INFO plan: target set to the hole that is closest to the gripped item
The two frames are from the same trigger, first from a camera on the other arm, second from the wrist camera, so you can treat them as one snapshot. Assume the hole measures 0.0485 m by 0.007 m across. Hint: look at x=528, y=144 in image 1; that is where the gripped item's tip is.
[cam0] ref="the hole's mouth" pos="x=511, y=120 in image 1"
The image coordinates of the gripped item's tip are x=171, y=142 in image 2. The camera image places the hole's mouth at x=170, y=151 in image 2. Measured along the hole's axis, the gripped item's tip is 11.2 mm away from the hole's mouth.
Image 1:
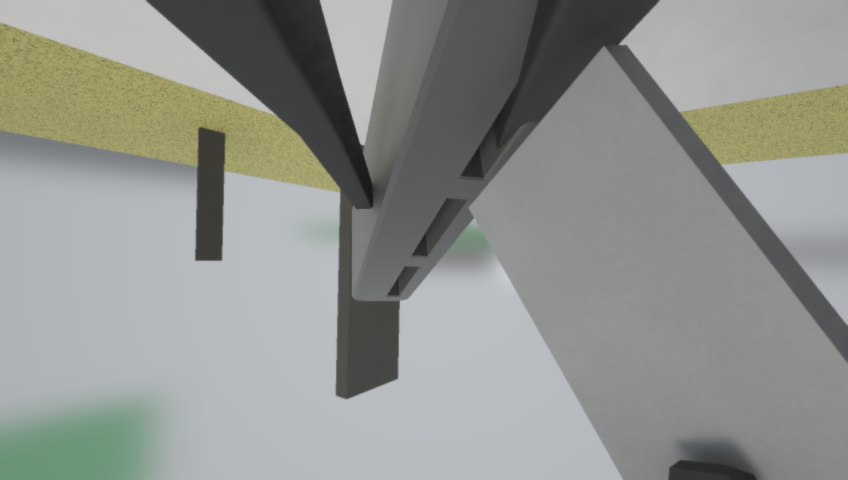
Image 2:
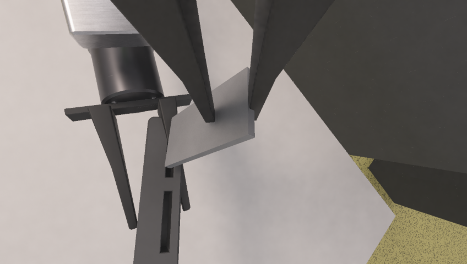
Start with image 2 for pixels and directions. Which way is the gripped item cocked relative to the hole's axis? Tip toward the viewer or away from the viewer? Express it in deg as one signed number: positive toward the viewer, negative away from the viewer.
5.5
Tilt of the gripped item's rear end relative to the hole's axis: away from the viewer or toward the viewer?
Away
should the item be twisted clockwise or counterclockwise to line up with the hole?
counterclockwise
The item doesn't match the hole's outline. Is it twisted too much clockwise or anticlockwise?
clockwise
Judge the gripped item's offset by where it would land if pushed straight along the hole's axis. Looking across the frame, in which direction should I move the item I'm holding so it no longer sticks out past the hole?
To the right.
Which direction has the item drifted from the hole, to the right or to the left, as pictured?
It has drifted to the left.
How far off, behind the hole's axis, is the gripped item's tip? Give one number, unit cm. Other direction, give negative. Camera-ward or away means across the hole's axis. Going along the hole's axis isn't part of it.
0.52
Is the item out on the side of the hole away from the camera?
Yes
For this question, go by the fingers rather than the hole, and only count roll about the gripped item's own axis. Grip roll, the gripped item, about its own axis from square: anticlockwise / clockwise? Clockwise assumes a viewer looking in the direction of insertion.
Clockwise
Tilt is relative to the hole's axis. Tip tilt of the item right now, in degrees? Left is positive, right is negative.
+22.7°
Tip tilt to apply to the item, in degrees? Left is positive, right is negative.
-22.7°
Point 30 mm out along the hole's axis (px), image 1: x=535, y=240
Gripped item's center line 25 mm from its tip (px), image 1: x=596, y=250
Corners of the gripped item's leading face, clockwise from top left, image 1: x=603, y=45, x=625, y=43, x=485, y=201, x=468, y=207
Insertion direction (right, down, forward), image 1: [-0.07, -0.92, 0.38]
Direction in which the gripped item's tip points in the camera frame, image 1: [-0.45, -0.86, 0.24]
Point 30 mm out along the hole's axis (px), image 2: x=174, y=141
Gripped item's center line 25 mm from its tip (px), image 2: x=186, y=134
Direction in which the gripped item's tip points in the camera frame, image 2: [-0.70, 0.27, 0.66]
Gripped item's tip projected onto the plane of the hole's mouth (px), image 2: x=170, y=145
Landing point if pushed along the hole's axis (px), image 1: x=519, y=102
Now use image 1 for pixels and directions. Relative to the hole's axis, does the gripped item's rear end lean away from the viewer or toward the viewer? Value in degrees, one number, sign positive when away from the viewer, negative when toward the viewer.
13.7
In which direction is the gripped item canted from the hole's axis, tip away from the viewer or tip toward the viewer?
Toward
